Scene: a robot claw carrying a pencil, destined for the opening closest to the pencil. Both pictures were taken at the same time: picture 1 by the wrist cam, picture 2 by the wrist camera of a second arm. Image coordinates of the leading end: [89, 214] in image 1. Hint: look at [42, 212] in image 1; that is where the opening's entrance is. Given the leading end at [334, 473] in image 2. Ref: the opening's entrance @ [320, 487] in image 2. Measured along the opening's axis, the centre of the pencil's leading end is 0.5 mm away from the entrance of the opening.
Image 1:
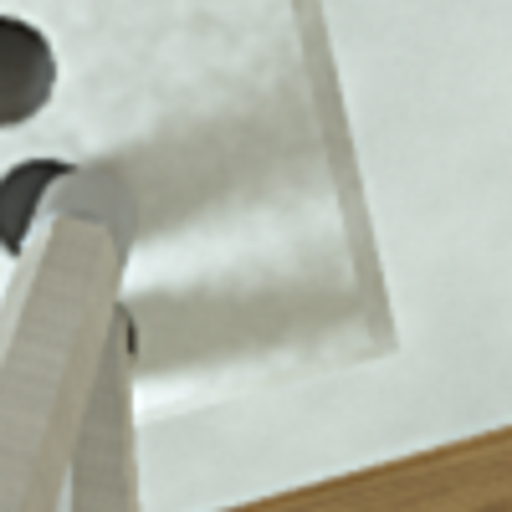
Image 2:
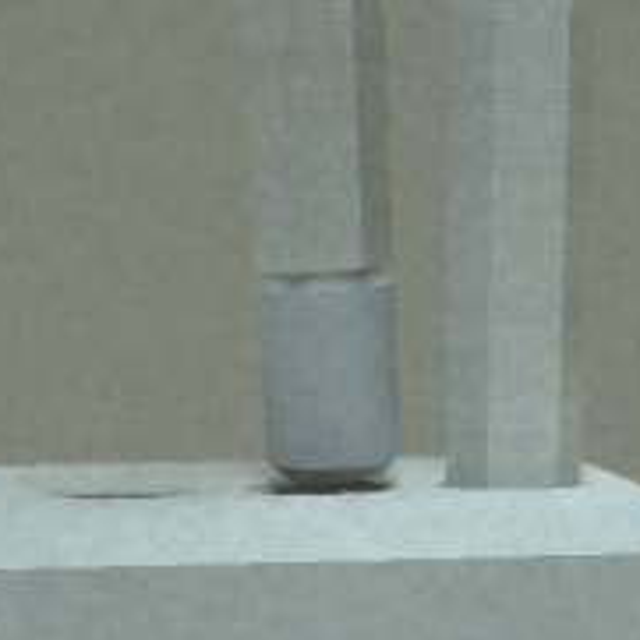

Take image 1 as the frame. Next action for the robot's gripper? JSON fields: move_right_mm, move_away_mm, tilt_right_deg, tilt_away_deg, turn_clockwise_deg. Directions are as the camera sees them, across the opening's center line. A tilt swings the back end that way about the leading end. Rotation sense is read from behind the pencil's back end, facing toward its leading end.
{"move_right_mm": -3.6, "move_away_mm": -0.1, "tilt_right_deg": 7, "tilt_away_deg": 1, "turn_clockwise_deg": 0}
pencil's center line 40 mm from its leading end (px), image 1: [21, 413]
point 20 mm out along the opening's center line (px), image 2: [313, 102]
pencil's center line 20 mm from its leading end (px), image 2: [315, 97]
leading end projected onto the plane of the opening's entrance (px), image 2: [334, 482]
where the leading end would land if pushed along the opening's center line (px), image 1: [89, 212]

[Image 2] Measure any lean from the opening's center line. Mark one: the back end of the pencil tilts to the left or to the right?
left

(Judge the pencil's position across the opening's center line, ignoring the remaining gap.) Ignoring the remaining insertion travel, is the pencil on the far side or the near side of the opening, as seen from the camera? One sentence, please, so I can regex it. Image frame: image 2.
It is on the far side.

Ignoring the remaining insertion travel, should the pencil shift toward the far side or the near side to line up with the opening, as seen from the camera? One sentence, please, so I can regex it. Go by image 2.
It should shift toward the near side.
